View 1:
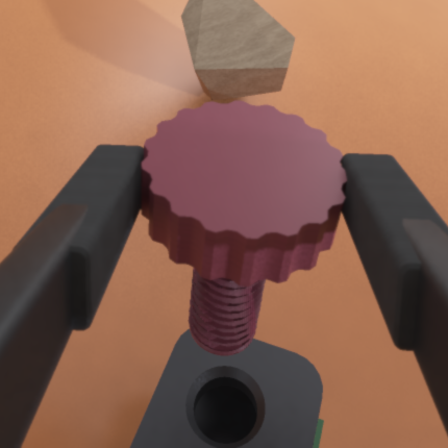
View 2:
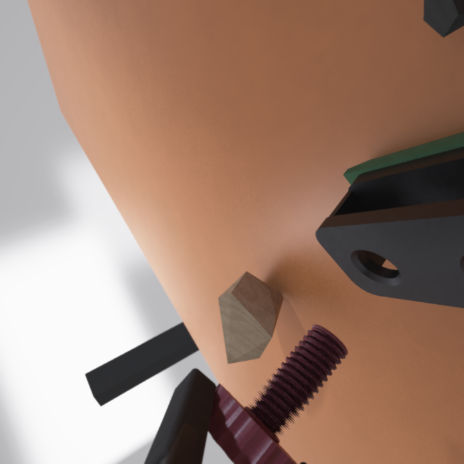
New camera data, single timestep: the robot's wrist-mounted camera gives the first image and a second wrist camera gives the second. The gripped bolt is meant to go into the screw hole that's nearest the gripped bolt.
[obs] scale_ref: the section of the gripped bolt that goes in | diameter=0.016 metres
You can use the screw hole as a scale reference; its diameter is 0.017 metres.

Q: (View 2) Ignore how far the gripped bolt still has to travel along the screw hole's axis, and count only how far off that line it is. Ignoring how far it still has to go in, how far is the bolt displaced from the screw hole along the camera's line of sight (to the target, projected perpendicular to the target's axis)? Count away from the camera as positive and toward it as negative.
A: +2 mm
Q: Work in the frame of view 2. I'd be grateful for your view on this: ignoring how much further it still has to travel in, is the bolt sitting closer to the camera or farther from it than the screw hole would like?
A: farther
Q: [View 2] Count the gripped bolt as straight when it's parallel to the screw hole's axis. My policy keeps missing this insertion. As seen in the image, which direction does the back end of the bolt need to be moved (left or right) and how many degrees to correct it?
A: Right, 5 degrees
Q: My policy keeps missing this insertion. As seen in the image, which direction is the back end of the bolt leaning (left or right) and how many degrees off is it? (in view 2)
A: Left, 5 degrees
